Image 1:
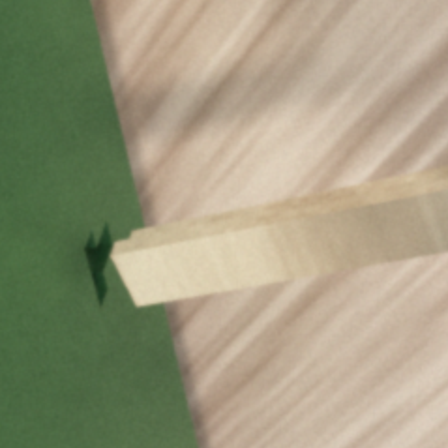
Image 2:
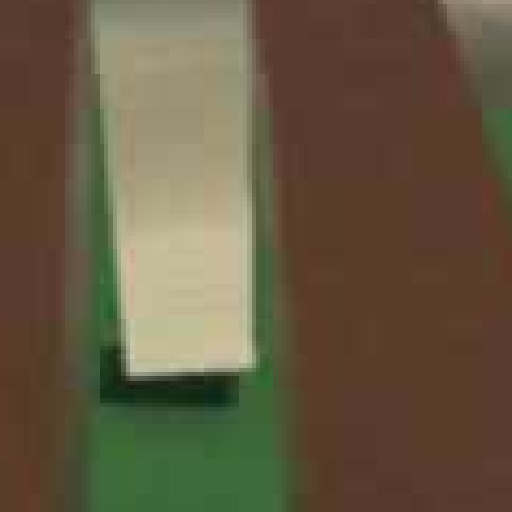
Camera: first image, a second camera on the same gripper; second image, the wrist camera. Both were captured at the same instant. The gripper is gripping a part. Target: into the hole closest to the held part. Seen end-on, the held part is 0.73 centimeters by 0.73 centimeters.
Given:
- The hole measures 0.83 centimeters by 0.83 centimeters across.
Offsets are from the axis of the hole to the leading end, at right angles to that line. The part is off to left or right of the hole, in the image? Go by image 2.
Right

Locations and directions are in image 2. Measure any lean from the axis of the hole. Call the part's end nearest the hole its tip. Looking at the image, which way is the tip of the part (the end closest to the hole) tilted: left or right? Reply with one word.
right

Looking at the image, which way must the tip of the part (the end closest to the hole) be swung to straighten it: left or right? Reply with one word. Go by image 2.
left
